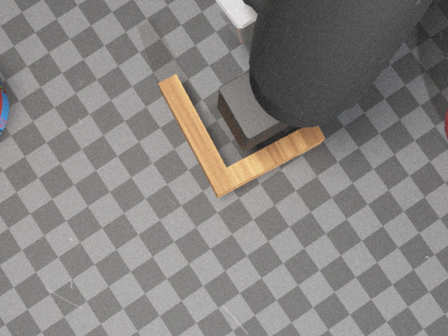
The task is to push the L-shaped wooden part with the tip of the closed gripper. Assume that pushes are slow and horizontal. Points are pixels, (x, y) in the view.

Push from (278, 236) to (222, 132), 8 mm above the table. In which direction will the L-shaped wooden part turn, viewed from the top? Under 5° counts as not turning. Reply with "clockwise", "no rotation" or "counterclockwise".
no rotation
